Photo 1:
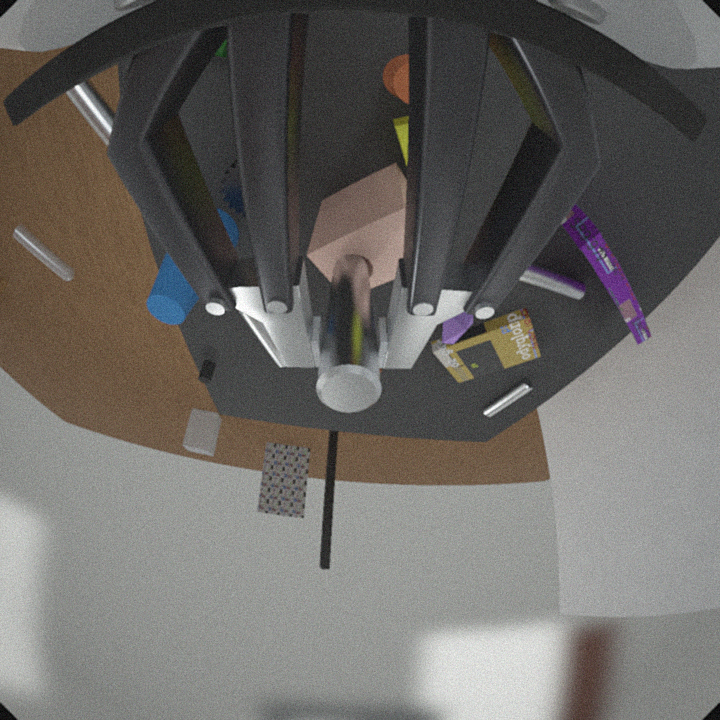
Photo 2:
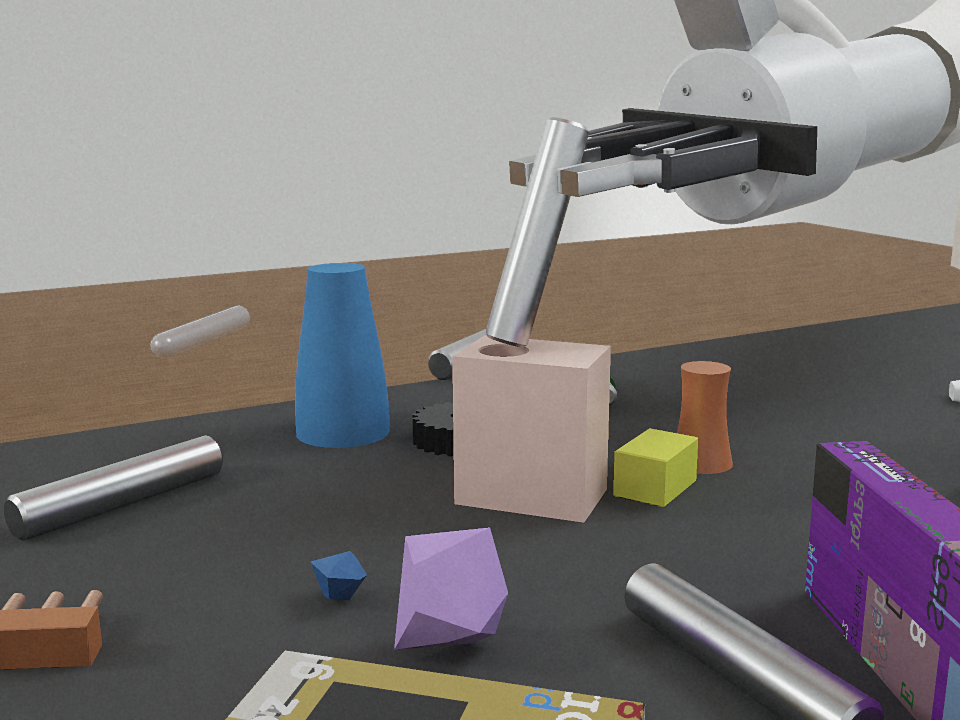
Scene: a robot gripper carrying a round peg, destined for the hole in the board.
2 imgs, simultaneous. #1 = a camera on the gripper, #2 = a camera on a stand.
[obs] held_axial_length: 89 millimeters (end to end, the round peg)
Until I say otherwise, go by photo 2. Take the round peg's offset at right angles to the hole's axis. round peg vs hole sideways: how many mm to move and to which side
0.7 mm, left

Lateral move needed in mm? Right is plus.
-0.7 mm

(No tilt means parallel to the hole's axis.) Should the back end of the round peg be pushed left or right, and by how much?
Left, 16°

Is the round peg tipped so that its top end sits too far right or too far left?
right

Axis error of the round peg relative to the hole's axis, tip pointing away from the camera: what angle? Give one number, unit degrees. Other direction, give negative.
-10

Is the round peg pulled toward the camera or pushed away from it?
pushed

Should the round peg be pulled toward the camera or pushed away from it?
pulled
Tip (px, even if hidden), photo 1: (350, 269)
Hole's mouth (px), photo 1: (354, 270)
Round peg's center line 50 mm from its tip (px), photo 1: (349, 319)
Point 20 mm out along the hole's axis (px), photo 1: (352, 296)
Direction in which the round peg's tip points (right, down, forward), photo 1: [-0.02, -0.61, 0.79]
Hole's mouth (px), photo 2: (503, 350)
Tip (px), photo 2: (505, 342)
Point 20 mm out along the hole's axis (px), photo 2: (503, 300)
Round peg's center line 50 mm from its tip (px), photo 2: (540, 219)
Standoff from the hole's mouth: 2.5 mm
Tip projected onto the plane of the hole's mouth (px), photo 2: (505, 348)
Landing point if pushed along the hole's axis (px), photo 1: (351, 266)

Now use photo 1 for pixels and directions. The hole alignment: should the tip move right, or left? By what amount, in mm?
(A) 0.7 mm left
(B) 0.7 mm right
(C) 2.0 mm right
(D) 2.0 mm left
C

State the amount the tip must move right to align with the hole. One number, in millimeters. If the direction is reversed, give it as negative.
2.0
